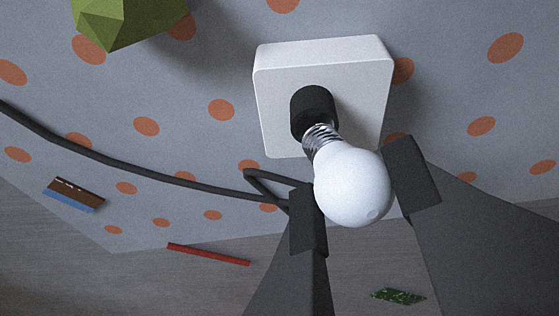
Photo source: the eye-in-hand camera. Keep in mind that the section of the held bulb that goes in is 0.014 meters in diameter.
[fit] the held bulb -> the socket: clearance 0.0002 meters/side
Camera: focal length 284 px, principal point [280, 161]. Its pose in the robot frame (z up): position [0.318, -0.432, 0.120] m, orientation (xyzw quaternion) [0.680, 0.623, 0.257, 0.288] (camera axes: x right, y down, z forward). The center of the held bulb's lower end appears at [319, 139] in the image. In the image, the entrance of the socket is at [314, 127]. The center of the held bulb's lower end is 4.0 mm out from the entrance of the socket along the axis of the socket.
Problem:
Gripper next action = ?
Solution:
Tilt the held bulb's tail end 15.7 degrees left and 9.1 degrees away from the camera, pivoting on its leading end. Shift the held bulb 1.1 mm left and 2.5 mm toward the camera. Then push it straight in.
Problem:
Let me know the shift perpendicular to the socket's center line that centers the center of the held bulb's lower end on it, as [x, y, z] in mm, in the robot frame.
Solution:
[-2.3, -1.3, 0.0]
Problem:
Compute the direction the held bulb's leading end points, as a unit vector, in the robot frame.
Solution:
[0.18, -0.25, -0.95]
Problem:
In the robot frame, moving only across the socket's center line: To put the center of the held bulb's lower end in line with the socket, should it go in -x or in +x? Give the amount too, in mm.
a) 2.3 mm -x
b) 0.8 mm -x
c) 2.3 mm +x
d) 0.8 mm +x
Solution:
a
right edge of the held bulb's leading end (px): [336, 134]
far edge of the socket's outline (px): [316, 142]
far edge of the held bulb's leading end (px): [321, 154]
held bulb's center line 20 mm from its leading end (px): [341, 170]
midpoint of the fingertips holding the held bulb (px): [348, 171]
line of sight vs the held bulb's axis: 35.7 degrees
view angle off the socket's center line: 39.0 degrees
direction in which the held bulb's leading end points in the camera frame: [-0.23, -0.54, 0.81]
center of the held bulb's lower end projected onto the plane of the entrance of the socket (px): [318, 132]
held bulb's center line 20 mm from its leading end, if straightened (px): [324, 181]
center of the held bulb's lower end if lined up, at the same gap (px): [315, 134]
